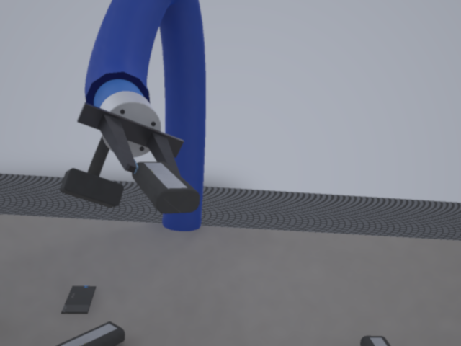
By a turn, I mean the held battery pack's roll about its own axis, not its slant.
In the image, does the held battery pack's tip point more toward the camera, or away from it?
toward
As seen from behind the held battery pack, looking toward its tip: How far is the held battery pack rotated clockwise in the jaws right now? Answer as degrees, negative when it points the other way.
19
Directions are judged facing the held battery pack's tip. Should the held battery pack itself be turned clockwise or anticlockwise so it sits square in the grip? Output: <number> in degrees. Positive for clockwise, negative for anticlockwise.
19
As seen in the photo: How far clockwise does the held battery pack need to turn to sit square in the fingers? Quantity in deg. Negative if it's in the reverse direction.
19
